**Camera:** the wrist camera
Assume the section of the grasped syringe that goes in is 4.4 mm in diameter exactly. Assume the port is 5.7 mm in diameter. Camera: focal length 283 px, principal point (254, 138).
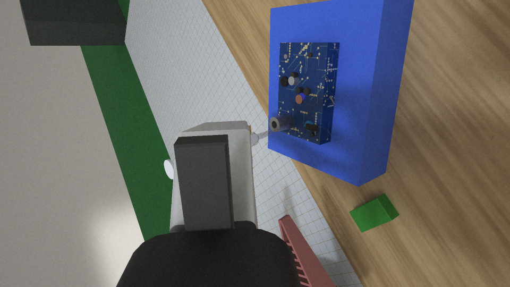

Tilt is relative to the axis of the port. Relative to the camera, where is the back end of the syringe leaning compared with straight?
Toward the camera

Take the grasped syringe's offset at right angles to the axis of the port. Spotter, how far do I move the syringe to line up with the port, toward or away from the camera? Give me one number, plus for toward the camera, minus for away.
+3 mm

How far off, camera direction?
3 mm too far from the camera.

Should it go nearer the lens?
Yes

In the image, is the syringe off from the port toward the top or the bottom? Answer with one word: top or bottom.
bottom

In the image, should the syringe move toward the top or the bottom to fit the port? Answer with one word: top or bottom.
top

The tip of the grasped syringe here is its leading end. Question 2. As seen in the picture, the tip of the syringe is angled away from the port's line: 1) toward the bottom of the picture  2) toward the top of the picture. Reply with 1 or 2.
2

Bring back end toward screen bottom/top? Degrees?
Toward screen top, 4.7°
